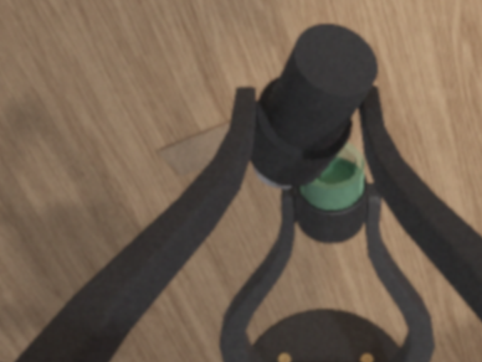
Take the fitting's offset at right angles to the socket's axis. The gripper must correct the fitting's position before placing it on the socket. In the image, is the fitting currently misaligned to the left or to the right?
To the left

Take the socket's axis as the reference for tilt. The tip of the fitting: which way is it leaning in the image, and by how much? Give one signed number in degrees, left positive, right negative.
16.9°

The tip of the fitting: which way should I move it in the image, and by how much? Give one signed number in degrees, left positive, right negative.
-16.9°

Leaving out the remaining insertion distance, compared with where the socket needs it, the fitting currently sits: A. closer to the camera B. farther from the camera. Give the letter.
A

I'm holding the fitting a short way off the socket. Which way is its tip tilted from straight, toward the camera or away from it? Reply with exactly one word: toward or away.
away
